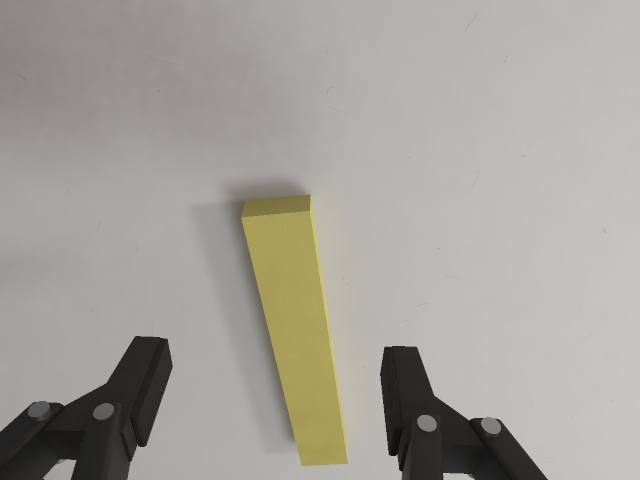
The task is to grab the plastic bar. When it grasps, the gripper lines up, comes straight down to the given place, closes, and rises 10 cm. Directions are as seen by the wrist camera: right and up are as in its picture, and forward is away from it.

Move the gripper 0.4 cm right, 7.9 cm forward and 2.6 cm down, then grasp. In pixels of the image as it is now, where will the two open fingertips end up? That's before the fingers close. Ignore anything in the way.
(233, 370) and (369, 375)

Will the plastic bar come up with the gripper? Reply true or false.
false

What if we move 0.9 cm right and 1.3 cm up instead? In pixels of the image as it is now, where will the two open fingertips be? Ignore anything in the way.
(202, 305) and (413, 313)

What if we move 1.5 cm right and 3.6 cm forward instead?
(241, 329) and (410, 335)
